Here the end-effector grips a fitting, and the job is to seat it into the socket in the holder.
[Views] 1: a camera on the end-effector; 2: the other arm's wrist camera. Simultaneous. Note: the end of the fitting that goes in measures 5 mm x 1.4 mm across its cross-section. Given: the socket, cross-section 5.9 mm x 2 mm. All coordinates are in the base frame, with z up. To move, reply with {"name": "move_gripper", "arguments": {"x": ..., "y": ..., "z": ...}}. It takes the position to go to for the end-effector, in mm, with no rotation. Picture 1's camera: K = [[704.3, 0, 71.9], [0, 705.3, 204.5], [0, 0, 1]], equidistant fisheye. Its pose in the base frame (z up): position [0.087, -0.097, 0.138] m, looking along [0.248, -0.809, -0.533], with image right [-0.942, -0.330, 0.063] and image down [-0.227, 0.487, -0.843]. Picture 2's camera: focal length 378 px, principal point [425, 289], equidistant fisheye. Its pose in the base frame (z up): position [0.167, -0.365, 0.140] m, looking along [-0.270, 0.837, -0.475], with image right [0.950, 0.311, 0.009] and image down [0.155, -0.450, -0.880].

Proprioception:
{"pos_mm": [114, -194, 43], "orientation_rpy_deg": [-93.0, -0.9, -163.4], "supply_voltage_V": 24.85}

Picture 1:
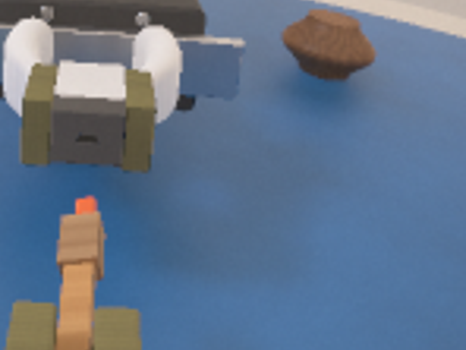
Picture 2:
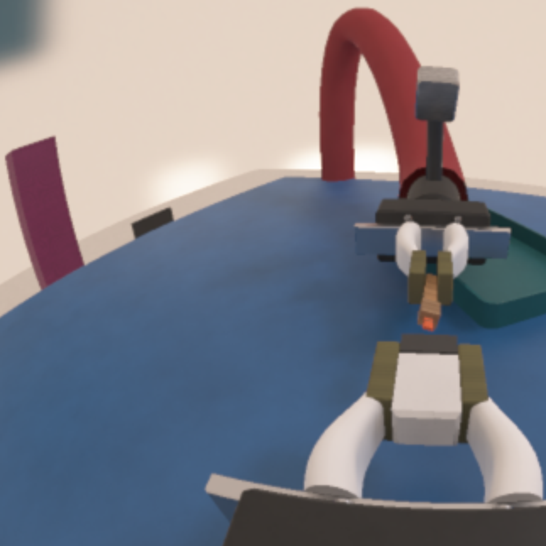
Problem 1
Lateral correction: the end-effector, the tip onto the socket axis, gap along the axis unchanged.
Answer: {"name": "move_gripper", "arguments": {"x": 115, "y": -194, "z": 49}}
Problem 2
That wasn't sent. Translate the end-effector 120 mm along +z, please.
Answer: {"name": "move_gripper", "arguments": {"x": 114, "y": -194, "z": 163}}
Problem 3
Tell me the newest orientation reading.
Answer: [-93.0, -0.9, -163.4]
